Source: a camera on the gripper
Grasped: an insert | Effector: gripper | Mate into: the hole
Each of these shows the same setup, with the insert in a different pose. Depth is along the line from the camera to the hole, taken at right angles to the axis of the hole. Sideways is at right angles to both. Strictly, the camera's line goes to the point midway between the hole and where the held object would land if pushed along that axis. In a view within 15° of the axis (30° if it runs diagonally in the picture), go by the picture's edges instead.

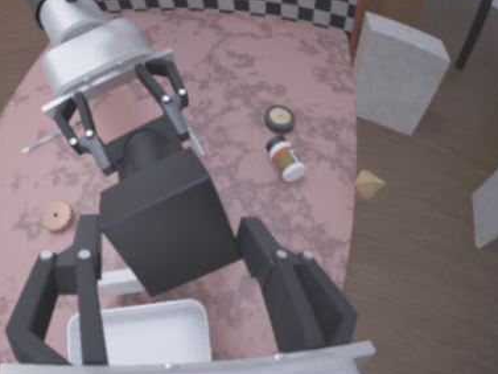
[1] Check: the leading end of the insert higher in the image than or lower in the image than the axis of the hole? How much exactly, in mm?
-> 0.0 mm
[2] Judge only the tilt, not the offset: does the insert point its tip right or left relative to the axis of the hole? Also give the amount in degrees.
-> 3° left
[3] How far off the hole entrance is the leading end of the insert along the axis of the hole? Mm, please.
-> Hard to tell when looking along the axis: probably 3 to 30 mm. A look from the side would settle it.

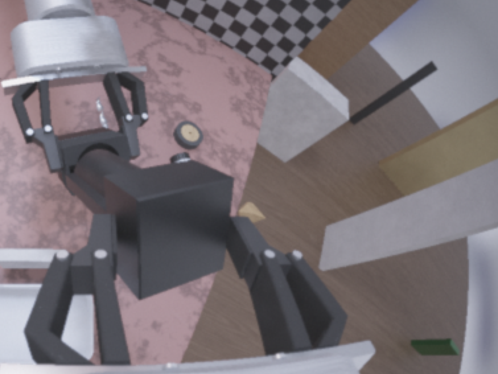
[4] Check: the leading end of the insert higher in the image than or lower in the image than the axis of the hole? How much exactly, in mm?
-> 0.1 mm lower
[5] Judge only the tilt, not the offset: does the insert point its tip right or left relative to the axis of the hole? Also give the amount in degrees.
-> 4° left
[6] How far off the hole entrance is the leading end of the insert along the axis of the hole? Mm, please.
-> Hard to tell from this far: probably 19 to 47 mm. A closer look would settle it.

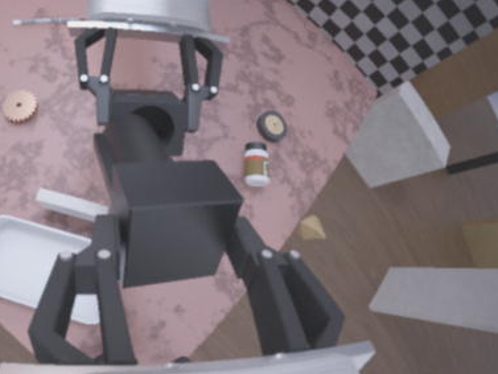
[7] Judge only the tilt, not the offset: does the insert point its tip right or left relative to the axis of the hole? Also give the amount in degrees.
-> 6° left
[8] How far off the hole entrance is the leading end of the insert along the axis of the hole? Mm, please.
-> Hard to tell from this far: probably 3 to 29 mm. A closer look would settle it.

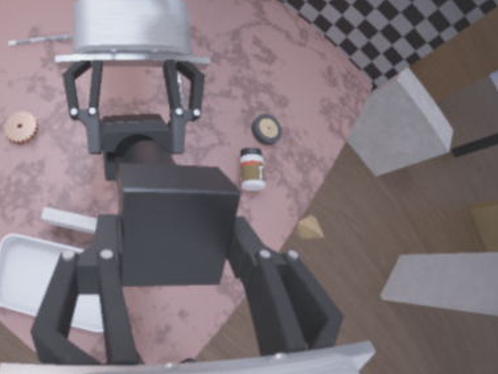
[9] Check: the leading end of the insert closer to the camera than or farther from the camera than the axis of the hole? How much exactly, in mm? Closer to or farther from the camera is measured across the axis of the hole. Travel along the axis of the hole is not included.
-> 2.4 mm farther
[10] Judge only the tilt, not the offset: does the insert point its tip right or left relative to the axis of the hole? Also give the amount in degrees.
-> 2° left
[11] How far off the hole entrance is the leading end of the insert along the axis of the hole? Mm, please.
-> Hard to tell from this far: probably 10 to 37 mm. A closer look would settle it.

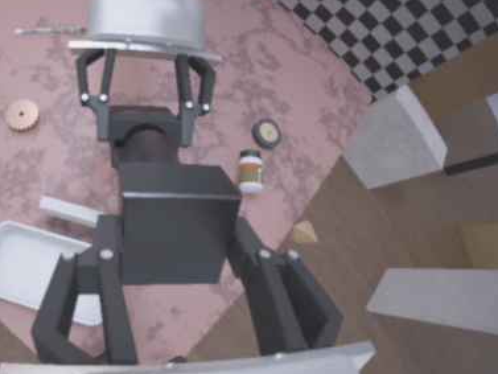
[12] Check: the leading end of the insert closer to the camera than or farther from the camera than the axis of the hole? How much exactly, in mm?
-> 0.0 mm
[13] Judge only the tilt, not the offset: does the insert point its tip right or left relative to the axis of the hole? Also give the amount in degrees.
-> 0°
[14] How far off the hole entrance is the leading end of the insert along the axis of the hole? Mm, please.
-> Hard to tell from this far: probably 13 to 41 mm. A closer look would settle it.

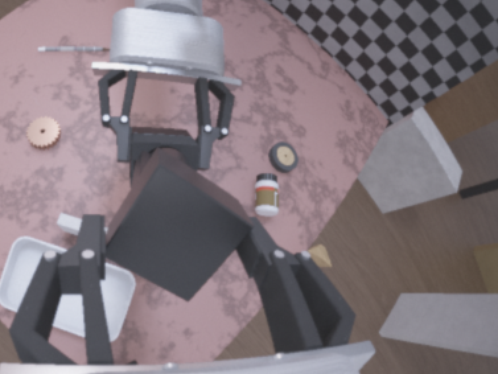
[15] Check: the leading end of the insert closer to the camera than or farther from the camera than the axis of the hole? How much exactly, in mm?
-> 2.2 mm closer
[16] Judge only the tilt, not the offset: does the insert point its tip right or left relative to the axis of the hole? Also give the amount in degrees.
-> 3° right
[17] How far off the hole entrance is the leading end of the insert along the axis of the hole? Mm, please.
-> Hard to tell from this far: probably 10 to 38 mm. A closer look would settle it.

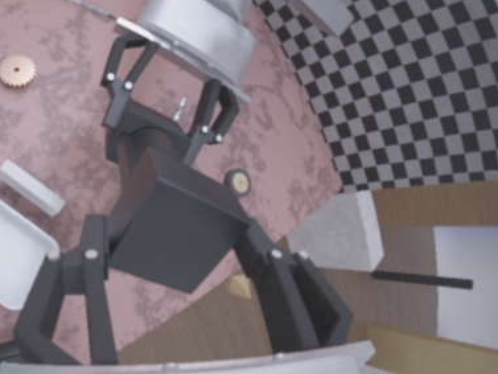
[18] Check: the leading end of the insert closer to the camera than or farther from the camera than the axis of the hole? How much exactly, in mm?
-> 0.0 mm
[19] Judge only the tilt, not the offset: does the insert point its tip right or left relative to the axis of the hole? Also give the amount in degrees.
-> 0°
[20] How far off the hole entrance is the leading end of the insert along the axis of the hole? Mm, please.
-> Hard to tell from this far: probably 0 to 25 mm. A closer look would settle it.

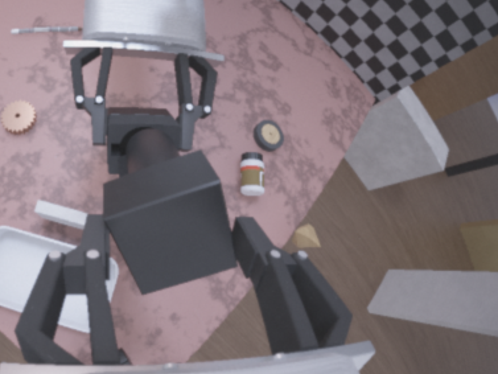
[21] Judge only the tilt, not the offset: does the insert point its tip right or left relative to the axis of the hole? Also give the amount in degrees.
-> 1° right
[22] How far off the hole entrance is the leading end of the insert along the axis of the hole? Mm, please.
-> Hard to tell from this far: probably 0 to 26 mm. A closer look would settle it.
